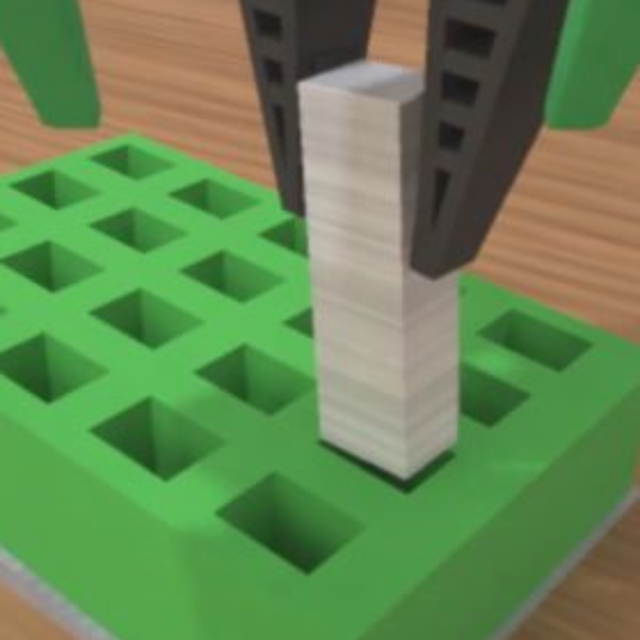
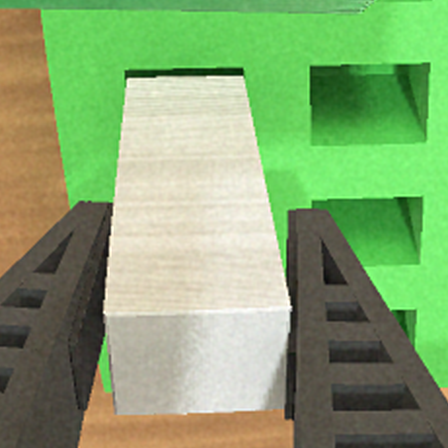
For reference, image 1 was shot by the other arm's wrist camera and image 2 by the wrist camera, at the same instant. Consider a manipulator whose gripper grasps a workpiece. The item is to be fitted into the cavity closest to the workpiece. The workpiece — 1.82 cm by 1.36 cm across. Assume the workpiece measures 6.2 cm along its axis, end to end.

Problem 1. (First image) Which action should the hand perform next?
Tilt the workpiece's back end 7° to the right, pivoting on its tip. Turn it 3° anticlockwise, as seen from its back end. Then push it straight in.
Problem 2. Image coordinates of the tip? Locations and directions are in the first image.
(388, 440)
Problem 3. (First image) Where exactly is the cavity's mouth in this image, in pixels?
(386, 448)
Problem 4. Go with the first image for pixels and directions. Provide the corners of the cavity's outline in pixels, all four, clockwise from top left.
(315, 442), (367, 407), (457, 454), (407, 495)
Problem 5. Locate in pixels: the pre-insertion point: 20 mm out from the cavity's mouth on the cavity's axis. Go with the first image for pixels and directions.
(399, 348)
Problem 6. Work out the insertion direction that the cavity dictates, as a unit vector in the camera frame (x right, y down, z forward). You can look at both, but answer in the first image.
[-0.05, 0.85, 0.52]
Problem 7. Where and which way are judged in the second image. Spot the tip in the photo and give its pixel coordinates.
(186, 115)
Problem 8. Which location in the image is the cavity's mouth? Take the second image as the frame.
(186, 109)
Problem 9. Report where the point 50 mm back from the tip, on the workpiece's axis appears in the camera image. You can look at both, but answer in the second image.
(195, 300)
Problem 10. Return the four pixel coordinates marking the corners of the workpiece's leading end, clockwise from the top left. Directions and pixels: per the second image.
(127, 77), (243, 74), (242, 152), (131, 155)
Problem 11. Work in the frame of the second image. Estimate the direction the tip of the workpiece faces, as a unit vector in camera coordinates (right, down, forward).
[-0.12, -0.35, 0.93]
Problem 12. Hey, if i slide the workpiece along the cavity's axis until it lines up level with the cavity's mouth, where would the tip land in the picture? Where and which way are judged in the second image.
(187, 111)
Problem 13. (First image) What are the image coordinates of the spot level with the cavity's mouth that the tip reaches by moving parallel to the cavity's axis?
(387, 447)
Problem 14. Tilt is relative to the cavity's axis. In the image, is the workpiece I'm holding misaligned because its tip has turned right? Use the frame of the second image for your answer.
No
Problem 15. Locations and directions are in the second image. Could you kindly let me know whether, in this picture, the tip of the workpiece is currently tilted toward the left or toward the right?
The tip is tilted toward the left.
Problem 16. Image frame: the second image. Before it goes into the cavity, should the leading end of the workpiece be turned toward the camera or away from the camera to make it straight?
toward
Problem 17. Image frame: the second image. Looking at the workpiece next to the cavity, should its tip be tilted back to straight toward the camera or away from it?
Its tip should be tilted back toward the camera.
